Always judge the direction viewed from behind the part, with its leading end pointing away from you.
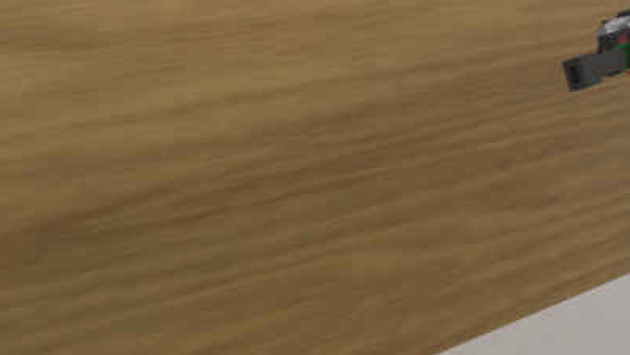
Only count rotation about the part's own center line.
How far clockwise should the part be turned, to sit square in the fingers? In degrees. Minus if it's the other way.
-10
